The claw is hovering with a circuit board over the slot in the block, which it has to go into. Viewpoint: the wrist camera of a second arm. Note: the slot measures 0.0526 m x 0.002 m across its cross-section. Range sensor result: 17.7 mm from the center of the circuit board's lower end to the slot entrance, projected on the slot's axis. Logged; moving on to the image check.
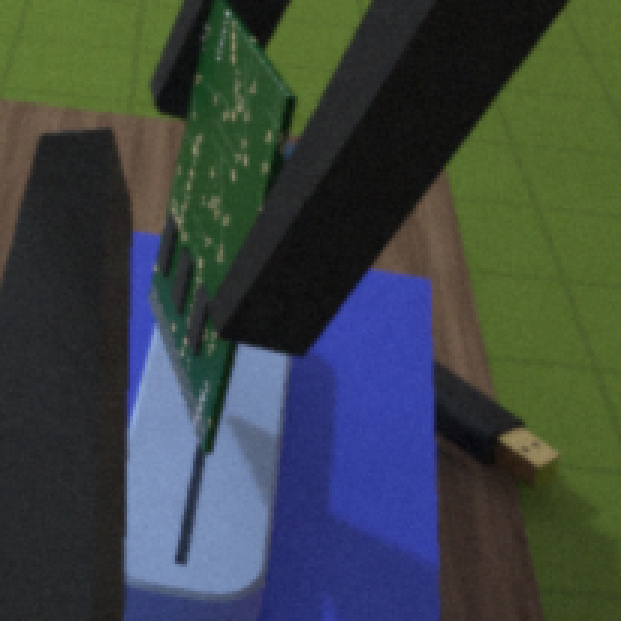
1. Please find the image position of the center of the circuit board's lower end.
(176, 370)
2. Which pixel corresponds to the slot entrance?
(199, 460)
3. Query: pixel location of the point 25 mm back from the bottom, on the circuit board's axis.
(207, 236)
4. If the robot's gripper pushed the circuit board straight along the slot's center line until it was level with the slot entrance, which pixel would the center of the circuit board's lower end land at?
(165, 453)
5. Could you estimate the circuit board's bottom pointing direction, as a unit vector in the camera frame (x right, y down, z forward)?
[-0.20, 0.92, 0.33]
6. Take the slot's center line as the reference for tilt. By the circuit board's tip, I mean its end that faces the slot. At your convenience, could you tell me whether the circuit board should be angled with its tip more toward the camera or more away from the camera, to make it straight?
Away
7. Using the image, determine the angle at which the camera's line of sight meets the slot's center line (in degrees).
52
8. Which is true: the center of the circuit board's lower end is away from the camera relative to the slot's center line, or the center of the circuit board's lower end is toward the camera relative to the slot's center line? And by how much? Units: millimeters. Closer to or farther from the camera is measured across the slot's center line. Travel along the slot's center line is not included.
0.6 mm away
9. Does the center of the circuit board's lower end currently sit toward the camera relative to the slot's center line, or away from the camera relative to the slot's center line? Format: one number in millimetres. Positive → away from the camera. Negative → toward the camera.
+0.6
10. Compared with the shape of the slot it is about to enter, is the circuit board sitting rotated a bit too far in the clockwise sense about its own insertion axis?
No
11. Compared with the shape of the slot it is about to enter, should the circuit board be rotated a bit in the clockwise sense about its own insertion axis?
Yes
